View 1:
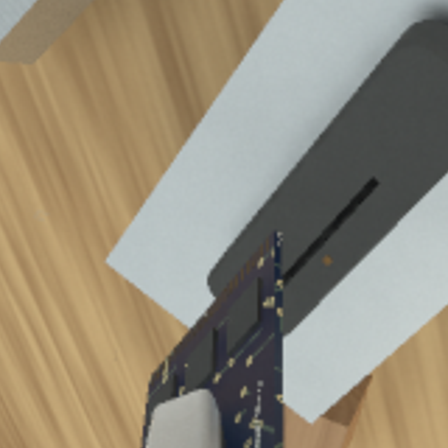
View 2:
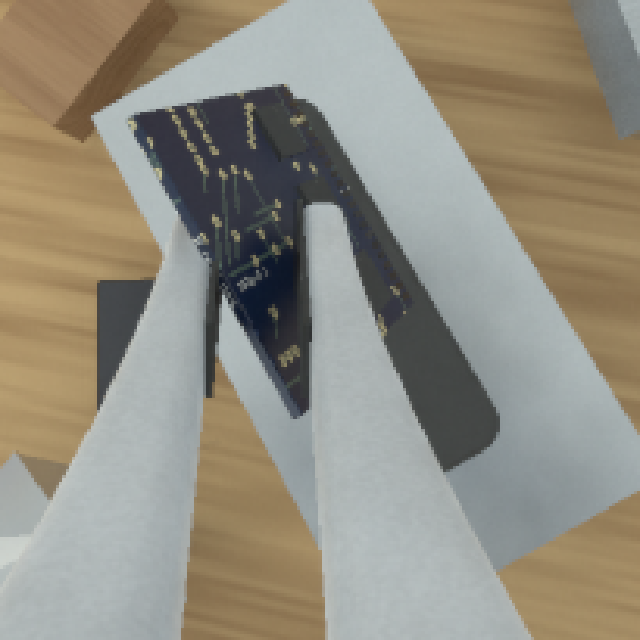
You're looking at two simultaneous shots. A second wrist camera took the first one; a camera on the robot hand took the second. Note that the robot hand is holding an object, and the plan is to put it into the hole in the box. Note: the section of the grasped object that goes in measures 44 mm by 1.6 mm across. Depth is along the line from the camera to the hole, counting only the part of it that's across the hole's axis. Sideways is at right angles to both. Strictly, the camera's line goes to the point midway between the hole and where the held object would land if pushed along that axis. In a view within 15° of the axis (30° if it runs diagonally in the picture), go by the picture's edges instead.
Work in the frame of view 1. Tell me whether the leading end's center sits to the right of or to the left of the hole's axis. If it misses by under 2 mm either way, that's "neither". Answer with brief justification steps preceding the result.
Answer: Leading end at (211, 309), hole at (313, 248)
Gap along the axis ≈ 32.6 mm
Pushed straight in, it lands at (272, 223)
Its miss has a component of 47.9 px left
Scale that way ≈ 4.77 px/mm
Offset = 47.9 / 4.77 = 10.0 mm
So: Left
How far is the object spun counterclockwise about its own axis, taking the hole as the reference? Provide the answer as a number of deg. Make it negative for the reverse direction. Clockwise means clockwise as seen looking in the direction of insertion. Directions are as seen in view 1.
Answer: -1
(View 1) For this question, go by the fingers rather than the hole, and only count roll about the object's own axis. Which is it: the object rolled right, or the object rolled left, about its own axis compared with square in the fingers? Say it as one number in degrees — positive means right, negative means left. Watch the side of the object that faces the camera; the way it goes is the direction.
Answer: -33
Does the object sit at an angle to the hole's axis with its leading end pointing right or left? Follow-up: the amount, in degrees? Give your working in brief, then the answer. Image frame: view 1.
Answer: Leading end at (211, 309)
10 mm back along its center line: (208, 346)
If it were straight, that would be at (188, 340)
The difference has a component of 19.8 px right
At about 5.58 px/mm, that's 19.8 / 5.58 = 3.5 mm
Its tail end leans asin(3.5 / 10) = 20° that way, so its leading end points left
So: Left, 20 degrees
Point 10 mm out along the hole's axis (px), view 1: (297, 273)
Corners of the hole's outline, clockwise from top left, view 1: (372, 176), (380, 183), (263, 310), (256, 305)
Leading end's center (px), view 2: (346, 193)
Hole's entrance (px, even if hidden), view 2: (319, 243)
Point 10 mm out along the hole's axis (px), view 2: (314, 240)
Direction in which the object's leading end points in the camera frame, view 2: [0.37, -0.08, 0.93]
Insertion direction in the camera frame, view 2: [0.13, 0.20, 0.97]
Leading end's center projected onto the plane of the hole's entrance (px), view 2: (358, 211)
